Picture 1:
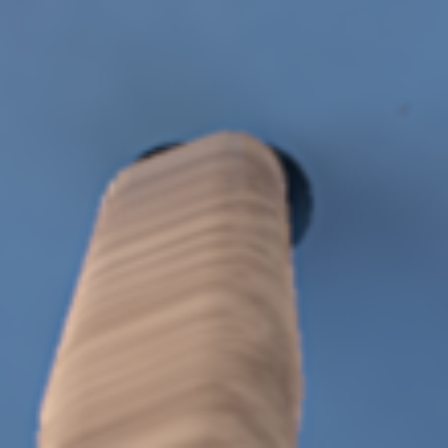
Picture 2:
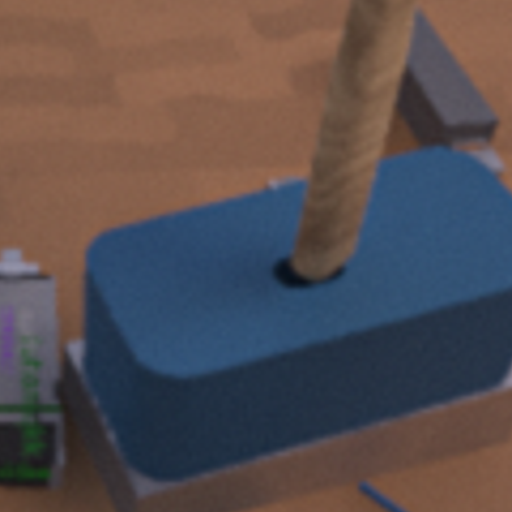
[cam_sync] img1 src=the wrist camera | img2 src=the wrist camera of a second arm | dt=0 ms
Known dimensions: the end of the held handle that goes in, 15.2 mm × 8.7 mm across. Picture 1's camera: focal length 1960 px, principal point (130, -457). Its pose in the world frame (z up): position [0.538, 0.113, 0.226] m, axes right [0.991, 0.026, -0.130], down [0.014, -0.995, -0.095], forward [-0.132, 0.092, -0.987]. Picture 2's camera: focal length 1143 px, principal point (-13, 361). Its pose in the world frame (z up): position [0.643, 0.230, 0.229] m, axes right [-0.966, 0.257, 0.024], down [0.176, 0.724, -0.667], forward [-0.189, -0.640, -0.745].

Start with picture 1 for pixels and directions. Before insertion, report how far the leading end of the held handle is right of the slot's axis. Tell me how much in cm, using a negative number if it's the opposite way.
-0.18

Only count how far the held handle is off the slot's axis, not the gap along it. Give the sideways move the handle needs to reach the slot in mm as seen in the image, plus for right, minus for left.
+1.8 mm

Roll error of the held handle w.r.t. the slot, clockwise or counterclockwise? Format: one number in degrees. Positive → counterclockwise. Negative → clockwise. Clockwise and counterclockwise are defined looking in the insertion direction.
20

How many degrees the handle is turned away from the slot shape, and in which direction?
20° counterclockwise

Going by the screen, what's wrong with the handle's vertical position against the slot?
It's high

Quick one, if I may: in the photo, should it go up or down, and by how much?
Down, 1.4 mm
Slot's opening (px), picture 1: (215, 203)
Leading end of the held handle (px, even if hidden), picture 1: (194, 188)
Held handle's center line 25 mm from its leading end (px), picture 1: (185, 270)
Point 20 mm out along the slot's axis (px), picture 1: (212, 267)
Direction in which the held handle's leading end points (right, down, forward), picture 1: [0.06, 0.10, 0.99]
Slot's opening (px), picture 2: (308, 269)
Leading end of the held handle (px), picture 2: (319, 268)
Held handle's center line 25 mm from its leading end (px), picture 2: (341, 178)
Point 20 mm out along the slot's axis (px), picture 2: (324, 199)
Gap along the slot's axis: 0.10 cm
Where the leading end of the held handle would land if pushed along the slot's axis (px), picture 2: (318, 271)
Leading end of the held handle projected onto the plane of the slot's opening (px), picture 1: (194, 186)
